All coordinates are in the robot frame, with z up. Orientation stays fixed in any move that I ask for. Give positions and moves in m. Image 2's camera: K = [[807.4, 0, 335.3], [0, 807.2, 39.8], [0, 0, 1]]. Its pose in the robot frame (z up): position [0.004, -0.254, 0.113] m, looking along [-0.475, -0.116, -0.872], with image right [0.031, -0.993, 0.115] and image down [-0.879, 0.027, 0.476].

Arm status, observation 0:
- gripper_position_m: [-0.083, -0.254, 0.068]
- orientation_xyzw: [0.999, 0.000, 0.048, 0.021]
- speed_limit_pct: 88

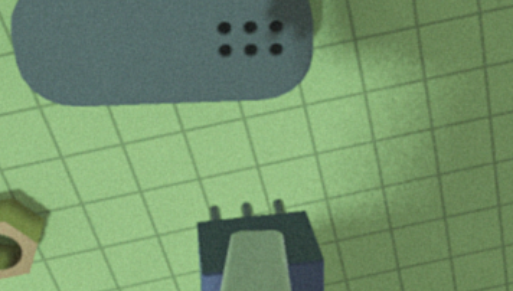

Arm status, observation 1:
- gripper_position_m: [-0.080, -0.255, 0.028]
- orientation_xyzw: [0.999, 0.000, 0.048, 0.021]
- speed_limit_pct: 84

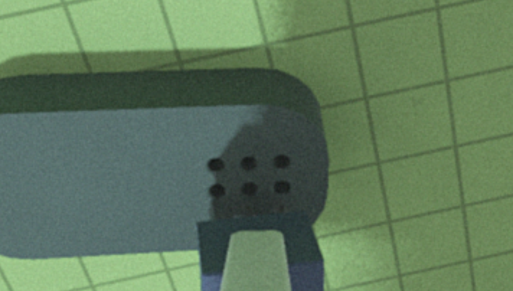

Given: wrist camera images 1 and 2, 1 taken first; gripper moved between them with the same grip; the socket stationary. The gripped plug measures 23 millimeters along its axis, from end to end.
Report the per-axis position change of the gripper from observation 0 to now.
[0.003, -0.001, -0.040]
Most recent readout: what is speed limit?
84%
